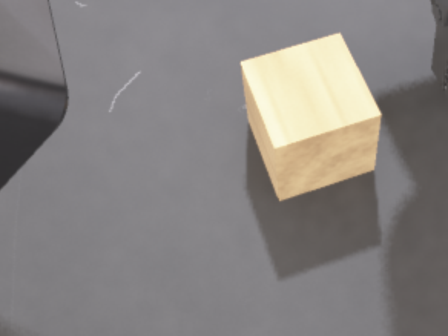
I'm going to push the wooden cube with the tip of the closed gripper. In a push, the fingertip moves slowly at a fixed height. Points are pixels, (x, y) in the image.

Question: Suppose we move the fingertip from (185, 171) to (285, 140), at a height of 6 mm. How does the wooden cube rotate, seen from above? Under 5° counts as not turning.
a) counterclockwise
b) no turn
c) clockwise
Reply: b
